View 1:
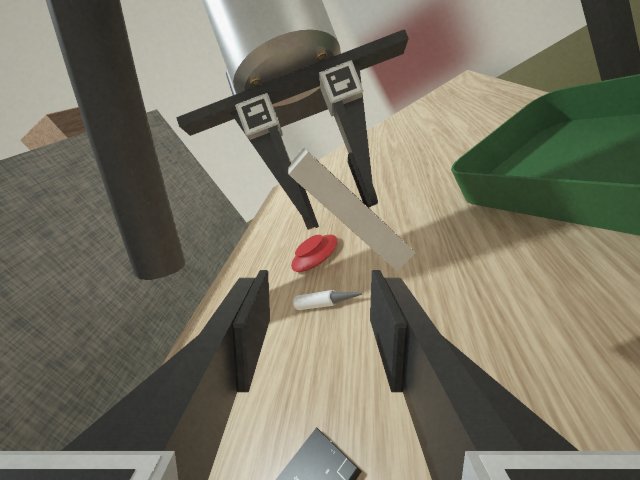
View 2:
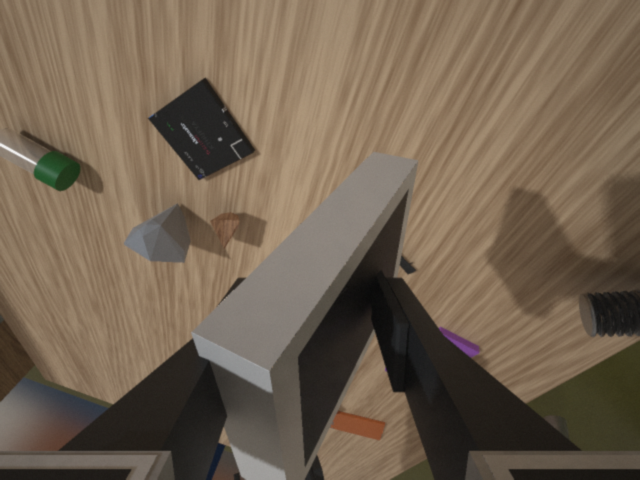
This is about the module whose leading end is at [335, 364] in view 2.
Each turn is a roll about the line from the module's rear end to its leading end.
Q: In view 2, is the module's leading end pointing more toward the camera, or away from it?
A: Away
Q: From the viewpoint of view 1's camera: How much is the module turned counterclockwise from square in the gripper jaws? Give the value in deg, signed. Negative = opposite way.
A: 28
